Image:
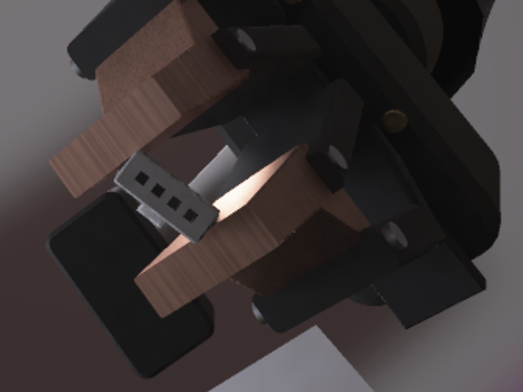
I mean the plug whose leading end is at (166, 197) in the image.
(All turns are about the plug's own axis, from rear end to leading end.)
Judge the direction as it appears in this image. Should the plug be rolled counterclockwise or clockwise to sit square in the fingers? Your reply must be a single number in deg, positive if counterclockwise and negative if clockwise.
-16

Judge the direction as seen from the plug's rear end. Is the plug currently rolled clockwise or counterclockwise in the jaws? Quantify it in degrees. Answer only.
clockwise, 16 deg

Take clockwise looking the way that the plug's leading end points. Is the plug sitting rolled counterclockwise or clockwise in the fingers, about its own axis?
clockwise
